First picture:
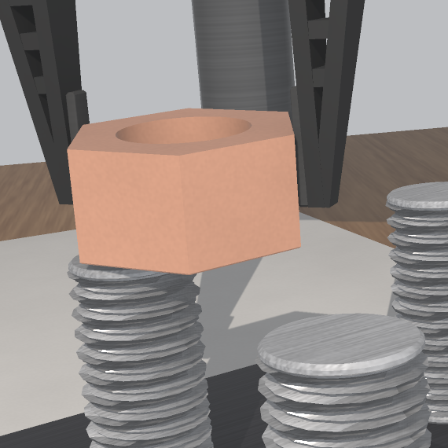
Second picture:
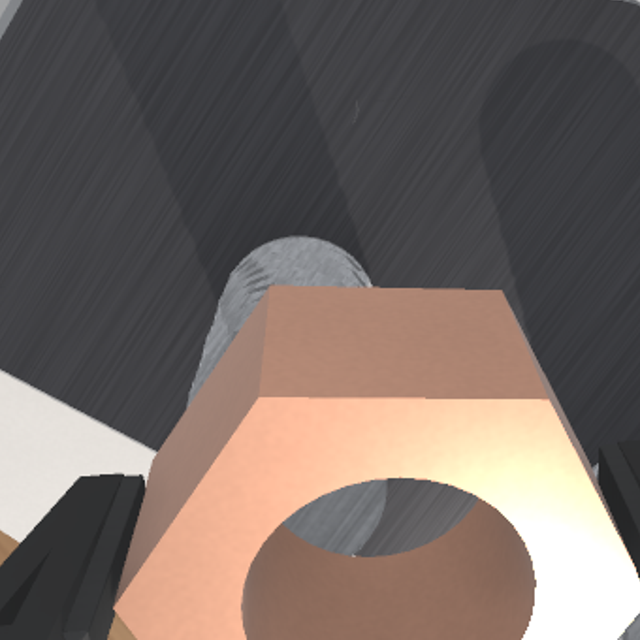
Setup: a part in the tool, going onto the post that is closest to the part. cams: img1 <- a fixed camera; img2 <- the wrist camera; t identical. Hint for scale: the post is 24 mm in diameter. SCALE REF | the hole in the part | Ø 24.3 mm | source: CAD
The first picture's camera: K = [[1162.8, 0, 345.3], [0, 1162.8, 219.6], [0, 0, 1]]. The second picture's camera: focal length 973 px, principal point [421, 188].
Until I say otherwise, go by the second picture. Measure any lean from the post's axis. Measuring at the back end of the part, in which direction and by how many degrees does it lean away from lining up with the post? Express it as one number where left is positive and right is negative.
-2°

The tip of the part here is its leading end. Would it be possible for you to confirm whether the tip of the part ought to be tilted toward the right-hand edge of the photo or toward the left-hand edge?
It ought to be tilted toward the right-hand edge.

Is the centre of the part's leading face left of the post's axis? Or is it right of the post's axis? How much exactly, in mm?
right, 10 mm

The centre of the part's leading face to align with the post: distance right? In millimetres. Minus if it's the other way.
-10

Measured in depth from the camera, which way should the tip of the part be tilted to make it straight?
Away from the camera

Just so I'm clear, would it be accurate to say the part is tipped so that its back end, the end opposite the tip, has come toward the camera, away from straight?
No

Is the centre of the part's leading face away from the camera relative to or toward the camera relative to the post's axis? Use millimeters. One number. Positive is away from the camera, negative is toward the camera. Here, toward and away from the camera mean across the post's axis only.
-6

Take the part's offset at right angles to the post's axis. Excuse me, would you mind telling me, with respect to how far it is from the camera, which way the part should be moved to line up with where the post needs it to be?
Farther from the camera
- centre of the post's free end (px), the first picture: [131, 254]
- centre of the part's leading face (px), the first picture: [193, 238]
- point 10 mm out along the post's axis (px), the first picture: [126, 201]
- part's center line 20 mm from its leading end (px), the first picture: [184, 131]
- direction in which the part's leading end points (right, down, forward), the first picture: [0.05, 0.96, 0.27]
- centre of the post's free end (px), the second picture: [277, 492]
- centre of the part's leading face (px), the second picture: [376, 458]
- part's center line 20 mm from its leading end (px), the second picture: [390, 600]
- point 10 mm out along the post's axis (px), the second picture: [270, 553]
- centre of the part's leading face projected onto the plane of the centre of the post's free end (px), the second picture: [375, 447]
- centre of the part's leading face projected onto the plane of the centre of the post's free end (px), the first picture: [194, 250]
